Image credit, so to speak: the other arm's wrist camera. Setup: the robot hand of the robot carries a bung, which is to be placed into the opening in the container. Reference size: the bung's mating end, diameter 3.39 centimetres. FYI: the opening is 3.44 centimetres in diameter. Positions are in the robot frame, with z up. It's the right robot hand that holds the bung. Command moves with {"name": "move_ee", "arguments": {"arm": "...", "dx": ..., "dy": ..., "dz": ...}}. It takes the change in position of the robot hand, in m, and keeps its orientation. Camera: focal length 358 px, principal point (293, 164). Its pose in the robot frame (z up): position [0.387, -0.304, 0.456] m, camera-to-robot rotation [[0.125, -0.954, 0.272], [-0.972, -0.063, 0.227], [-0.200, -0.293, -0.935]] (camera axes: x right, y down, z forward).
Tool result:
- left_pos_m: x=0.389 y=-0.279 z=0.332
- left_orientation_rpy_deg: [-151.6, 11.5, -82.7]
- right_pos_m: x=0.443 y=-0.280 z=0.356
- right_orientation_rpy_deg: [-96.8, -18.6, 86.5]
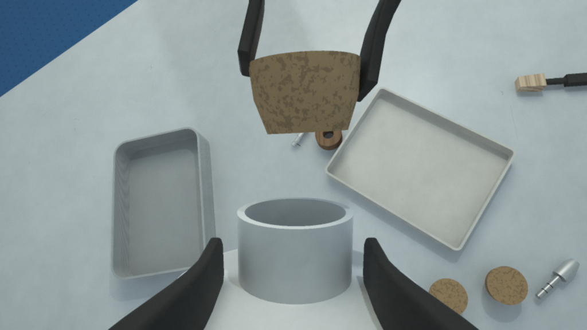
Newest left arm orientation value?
[-151.6, 11.5, -82.7]
